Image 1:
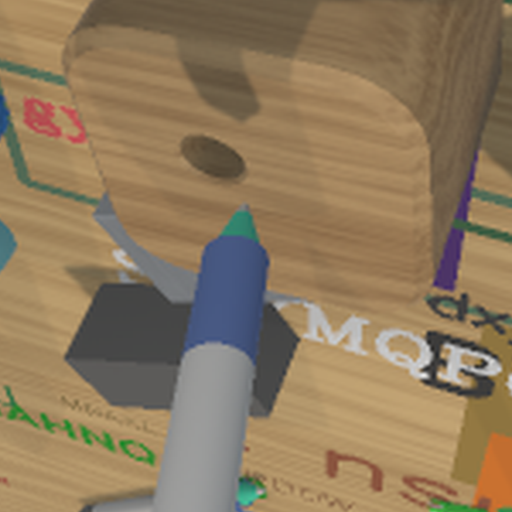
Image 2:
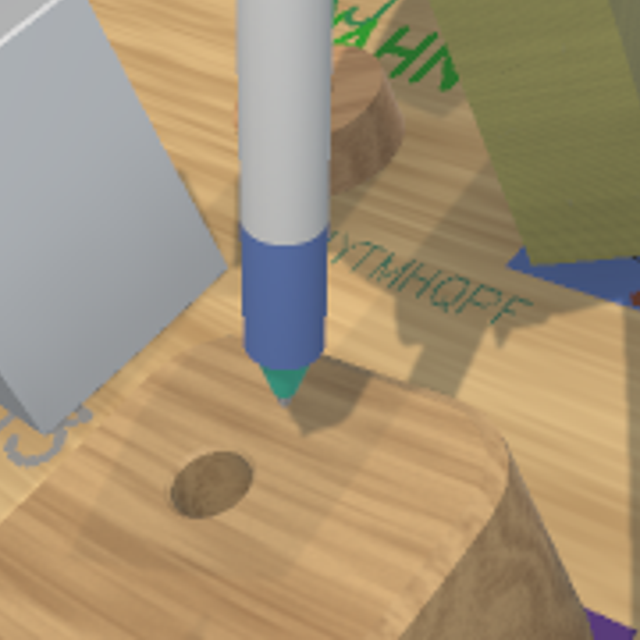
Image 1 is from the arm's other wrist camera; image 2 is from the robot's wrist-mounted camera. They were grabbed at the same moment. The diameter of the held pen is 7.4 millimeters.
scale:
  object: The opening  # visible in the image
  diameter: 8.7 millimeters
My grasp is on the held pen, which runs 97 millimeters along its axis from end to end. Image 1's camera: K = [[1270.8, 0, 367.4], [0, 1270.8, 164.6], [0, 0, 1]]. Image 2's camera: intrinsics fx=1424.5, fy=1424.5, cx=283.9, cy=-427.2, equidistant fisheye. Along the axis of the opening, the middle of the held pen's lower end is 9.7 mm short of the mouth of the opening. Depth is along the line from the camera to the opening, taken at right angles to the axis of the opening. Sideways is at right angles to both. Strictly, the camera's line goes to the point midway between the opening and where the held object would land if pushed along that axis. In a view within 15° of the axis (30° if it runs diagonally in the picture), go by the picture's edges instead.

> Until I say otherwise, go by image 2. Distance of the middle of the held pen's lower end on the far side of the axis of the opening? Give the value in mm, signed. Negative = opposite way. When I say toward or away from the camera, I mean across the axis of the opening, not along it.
-5.4

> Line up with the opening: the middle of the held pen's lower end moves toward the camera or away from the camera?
Away

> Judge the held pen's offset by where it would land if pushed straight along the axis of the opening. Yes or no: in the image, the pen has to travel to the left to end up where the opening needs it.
Yes

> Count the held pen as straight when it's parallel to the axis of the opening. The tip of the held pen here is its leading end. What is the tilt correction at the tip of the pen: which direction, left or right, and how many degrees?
Right, 18°

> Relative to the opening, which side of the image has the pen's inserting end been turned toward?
Left

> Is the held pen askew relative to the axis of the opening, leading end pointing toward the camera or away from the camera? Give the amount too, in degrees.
Away, 9 degrees
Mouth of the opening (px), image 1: (210, 160)
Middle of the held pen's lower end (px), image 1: (245, 204)
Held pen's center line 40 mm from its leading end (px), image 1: (195, 497)
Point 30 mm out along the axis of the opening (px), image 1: (111, 365)
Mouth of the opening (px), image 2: (208, 480)
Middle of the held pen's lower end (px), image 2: (284, 404)
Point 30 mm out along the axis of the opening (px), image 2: (82, 285)
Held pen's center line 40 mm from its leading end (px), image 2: (284, 71)
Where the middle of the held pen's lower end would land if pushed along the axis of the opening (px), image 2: (318, 462)
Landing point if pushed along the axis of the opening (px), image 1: (273, 141)

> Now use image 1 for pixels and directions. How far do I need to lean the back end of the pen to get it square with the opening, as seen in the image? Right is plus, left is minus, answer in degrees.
-9°

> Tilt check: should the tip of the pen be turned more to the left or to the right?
right

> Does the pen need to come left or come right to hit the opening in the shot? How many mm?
Left, 6.0 mm

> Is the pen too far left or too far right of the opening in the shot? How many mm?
Right, 6.0 mm
